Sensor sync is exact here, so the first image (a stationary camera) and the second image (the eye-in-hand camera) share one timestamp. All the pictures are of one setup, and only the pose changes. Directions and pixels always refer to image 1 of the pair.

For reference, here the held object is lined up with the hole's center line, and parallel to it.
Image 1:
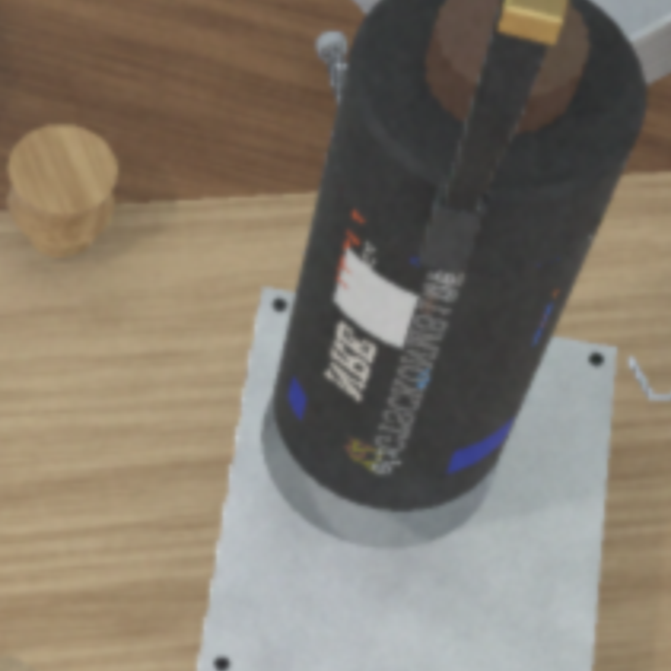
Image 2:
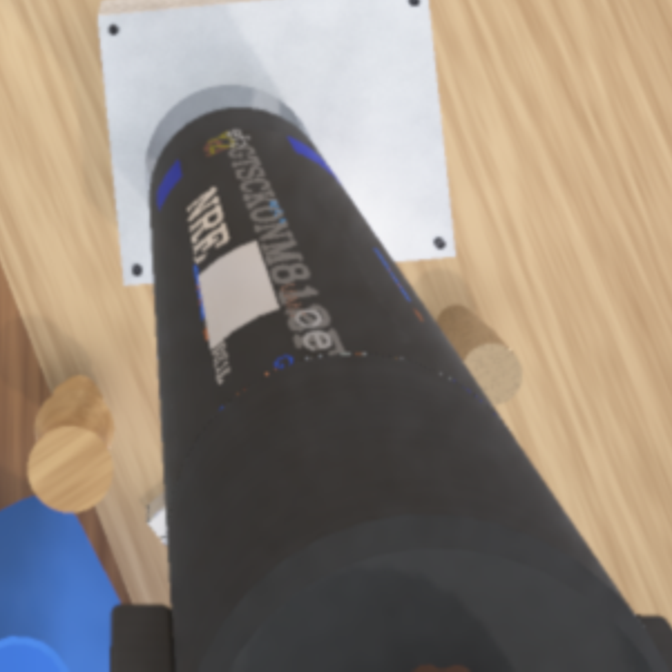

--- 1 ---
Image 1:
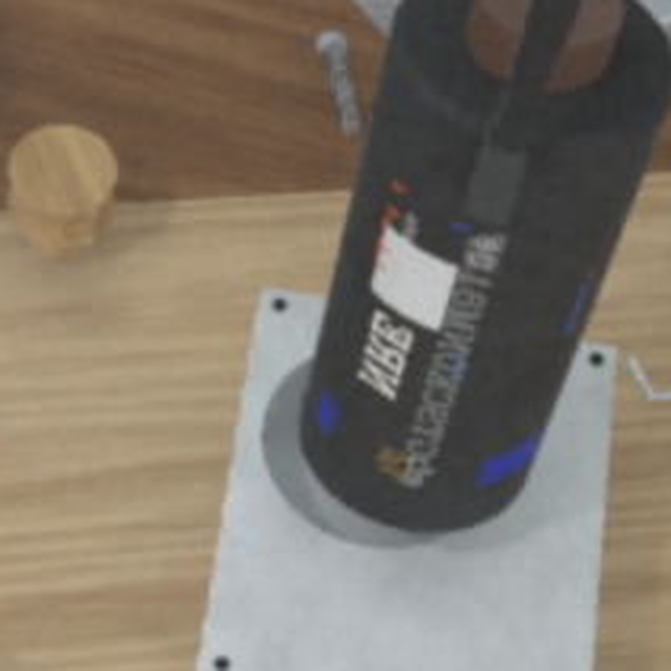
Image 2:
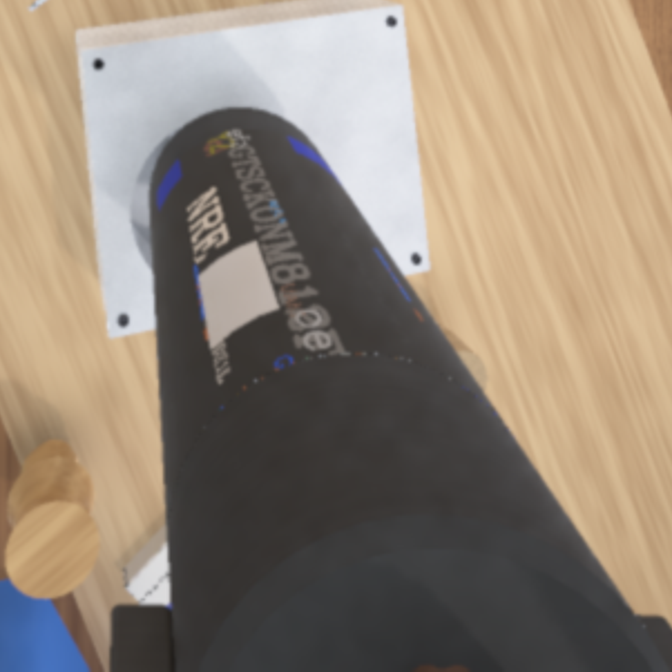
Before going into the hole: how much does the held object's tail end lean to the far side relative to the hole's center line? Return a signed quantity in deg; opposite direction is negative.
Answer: +9
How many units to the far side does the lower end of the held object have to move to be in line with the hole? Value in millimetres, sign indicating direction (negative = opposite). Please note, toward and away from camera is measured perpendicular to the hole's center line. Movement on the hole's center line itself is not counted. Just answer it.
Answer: +3.3

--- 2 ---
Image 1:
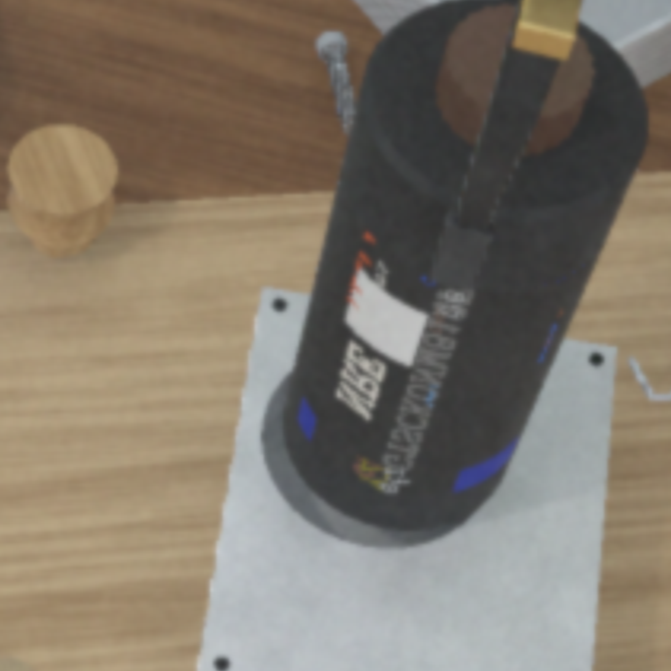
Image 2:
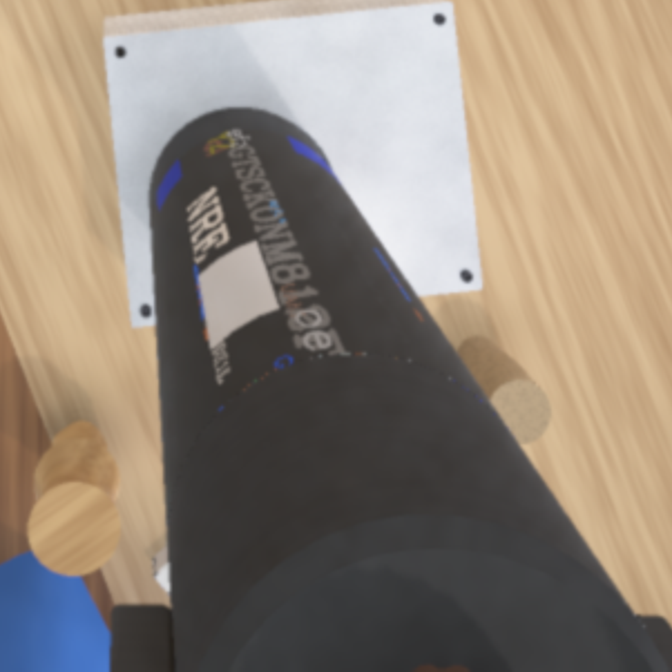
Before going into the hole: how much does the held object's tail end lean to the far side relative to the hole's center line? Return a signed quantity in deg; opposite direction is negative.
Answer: +2
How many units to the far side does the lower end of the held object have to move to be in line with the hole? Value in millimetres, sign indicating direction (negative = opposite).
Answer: -3.1
